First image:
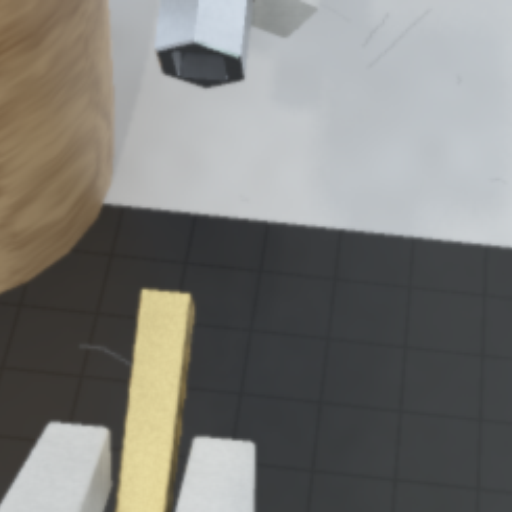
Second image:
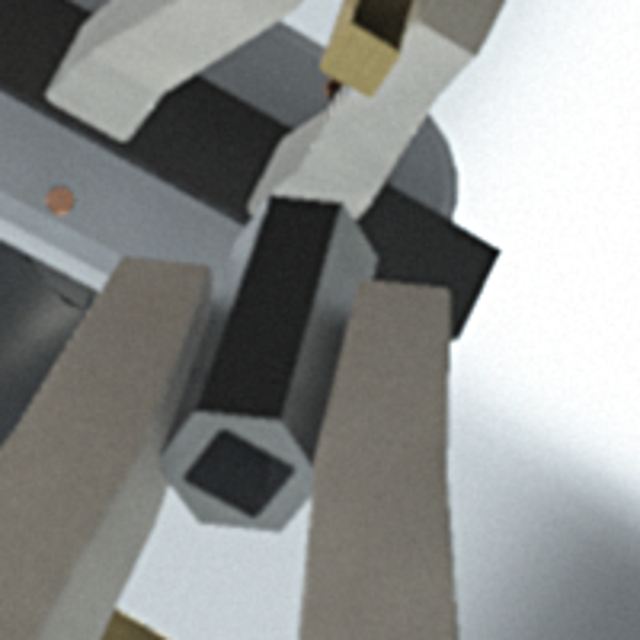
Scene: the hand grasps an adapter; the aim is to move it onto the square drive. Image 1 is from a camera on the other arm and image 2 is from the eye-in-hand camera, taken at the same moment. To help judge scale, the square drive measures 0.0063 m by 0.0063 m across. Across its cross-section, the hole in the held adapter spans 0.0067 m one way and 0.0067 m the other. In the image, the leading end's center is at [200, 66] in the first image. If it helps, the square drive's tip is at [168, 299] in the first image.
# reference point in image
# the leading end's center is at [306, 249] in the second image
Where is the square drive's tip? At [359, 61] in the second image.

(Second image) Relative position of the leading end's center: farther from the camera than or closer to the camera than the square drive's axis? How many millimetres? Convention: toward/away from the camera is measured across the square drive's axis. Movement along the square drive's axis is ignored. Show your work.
The second image: leading end at [306, 249], square drive at [359, 61]
The first image: leading end at [200, 66], square drive at [168, 299]
Let g be the gap along the axis, d the offset away from the second image's camera, and s the offset to the right in the second image
s ≈ 0.3 mm
In the second image it looks 17.4 mm out along the axis: 0.48 g + 0.88 d = 17.4
In the first image it looks 30.5 mm out along the axis: 0.96 g + 0.28 d - 0.03 s = 30.5
Solving: g = 30.9 mm, d = 2.9 mm
Answer: 2.9 mm farther
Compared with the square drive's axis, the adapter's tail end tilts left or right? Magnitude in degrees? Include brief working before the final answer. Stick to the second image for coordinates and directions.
Leading end at [306, 249]
30 mm back along its center line: [242, 462]
If it were straight, that would be at [242, 462]
The difference has a component of 0.0 px left
At about 13.11 px/mm, that's 0.0 / 13.11 = 0.0 mm
Its tail end leans asin(0.0 / 30) = 0° that way
Answer: 0 degrees
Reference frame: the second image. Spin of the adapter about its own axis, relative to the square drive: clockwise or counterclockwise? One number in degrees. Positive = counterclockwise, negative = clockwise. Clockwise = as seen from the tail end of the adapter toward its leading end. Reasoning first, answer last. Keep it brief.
Across its leading end, its midline runs from [252, 217] to [359, 280]
Matched to the square drive, that would run from [251, 218] to [360, 279]
So it's rolled about 2° clockwise
Answer: -2
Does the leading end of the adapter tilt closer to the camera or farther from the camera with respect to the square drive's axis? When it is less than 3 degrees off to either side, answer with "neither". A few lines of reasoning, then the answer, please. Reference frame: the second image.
If it were straight, the adapter would be seen about 35° from end-on
It's seen about 35° from end-on
Its tail end leans 35 - 35 = 0°
Answer: neither
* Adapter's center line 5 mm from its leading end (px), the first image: [204, 30]
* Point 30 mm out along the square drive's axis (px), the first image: [193, 82]
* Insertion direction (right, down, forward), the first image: [-0.10, 0.99, -0.13]
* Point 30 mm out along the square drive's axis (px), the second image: [312, 217]
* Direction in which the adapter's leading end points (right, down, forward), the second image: [0.09, -0.61, 0.79]
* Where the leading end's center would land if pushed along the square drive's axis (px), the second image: [355, 85]
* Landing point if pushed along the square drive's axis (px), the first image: [174, 293]
